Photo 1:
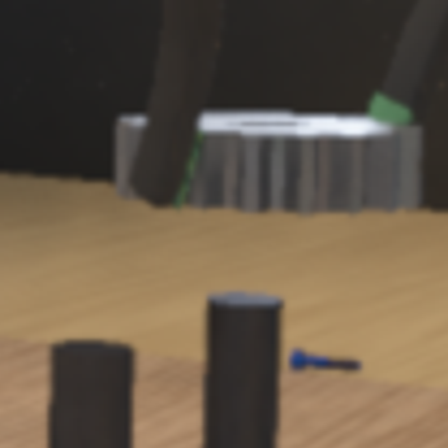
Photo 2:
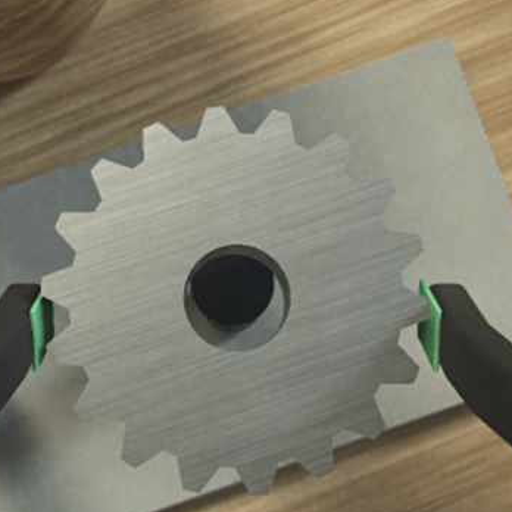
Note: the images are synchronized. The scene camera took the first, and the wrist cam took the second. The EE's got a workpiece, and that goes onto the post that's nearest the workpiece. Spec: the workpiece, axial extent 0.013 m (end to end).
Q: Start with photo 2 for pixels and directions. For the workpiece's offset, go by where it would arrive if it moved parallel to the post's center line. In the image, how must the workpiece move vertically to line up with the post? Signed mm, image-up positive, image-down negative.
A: +4 mm
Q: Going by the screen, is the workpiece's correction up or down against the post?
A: The correction is up on the screen.
